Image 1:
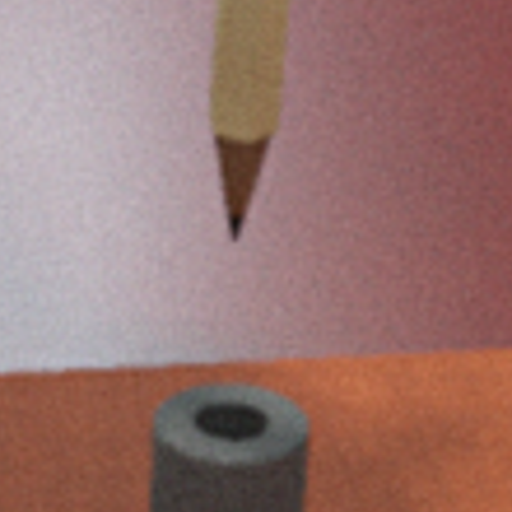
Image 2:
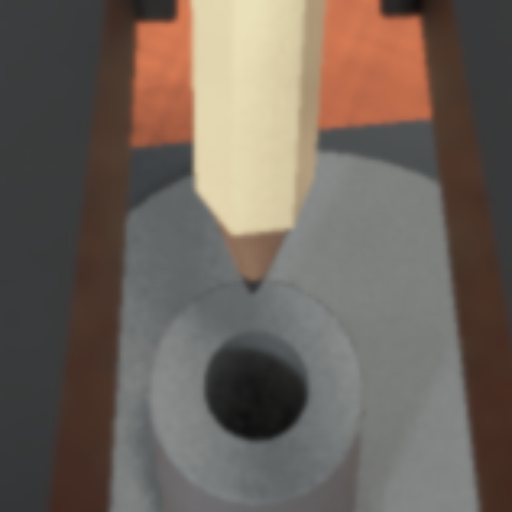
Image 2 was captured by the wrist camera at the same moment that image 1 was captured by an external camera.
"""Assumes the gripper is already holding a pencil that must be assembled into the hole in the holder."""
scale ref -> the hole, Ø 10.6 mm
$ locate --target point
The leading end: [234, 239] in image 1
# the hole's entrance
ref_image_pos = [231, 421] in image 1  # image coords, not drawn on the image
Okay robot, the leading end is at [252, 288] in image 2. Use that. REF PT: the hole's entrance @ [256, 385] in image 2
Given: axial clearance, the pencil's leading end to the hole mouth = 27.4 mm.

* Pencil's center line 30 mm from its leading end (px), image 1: [249, 40]
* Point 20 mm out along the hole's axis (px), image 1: [239, 293]
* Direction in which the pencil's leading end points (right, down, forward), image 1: [-0.06, 0.85, 0.53]
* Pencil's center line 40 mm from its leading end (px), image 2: [258, 22]
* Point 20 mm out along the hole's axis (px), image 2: [254, 300]
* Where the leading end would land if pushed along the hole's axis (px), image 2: [256, 406]
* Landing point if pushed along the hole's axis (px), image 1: [224, 414]
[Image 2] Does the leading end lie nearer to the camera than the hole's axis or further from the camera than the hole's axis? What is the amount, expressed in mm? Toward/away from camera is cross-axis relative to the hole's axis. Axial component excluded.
Nearer, 2 mm
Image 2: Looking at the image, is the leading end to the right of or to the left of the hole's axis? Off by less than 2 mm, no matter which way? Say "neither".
neither
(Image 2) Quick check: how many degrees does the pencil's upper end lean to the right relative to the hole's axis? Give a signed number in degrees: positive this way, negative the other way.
1.4
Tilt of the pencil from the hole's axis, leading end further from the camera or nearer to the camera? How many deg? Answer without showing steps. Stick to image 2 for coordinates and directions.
Nearer, 3.5 deg
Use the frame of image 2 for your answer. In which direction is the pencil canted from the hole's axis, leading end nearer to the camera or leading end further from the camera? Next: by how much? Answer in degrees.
Nearer, 3.5 deg
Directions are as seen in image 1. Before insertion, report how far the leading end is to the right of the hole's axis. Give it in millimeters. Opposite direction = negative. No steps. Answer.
-1
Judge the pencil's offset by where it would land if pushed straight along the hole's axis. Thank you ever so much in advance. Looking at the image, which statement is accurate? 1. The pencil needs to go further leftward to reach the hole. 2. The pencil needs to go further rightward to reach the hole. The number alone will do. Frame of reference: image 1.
2
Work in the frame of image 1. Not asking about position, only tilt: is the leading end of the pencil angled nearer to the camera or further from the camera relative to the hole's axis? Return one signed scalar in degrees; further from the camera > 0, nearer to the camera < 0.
3.6
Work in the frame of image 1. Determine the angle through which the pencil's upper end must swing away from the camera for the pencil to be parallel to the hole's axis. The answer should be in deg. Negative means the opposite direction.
3.6
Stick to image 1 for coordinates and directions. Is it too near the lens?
No
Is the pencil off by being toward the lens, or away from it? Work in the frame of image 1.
Away from the lens, 2 mm.
